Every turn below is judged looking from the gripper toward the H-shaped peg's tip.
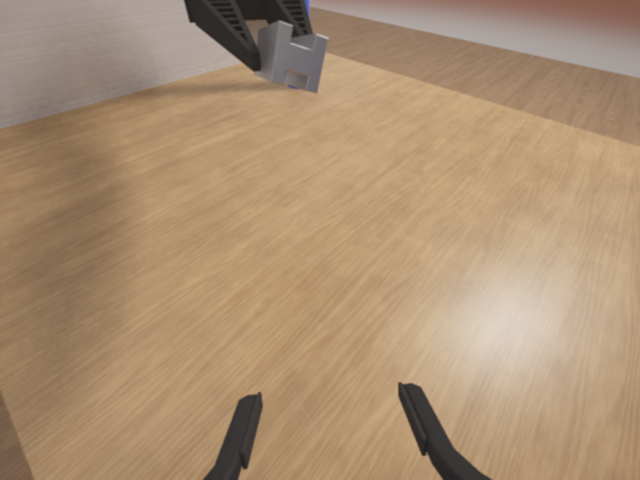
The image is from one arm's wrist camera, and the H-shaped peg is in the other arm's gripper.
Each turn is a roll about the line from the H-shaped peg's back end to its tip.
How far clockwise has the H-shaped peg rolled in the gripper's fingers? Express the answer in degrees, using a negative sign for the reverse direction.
-18
